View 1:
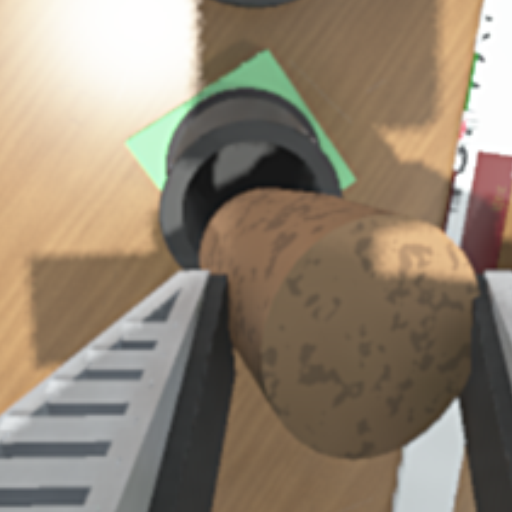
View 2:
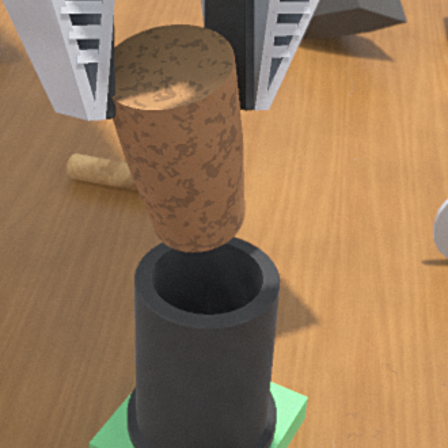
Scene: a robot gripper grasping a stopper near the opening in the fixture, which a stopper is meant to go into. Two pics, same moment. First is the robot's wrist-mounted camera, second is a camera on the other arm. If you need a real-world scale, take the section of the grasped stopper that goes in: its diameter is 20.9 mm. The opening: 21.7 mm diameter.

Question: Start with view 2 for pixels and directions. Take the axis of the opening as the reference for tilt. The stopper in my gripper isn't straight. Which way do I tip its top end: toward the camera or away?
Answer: Away from the camera.
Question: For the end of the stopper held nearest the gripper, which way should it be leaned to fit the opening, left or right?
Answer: right
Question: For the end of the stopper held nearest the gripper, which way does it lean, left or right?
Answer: left
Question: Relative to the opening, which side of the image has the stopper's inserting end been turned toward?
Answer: Right
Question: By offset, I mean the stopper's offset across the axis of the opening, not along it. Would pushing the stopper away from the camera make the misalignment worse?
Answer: Yes
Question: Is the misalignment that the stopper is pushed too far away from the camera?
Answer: Yes
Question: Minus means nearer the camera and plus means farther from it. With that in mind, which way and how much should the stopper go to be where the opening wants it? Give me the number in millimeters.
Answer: -2.1 mm
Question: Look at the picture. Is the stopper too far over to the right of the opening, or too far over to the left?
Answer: left
